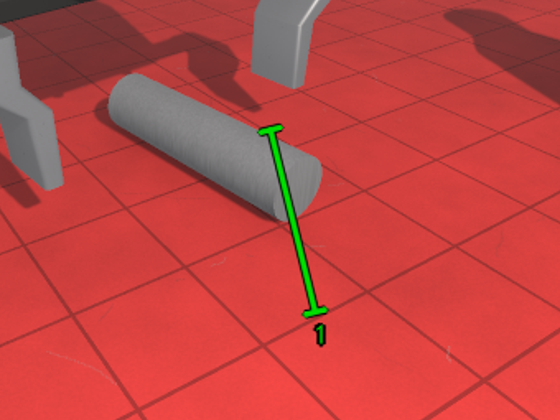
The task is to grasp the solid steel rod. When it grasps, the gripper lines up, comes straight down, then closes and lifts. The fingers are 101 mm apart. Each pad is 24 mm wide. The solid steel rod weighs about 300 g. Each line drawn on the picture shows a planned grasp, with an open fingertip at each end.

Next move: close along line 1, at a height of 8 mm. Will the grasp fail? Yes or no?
Yes
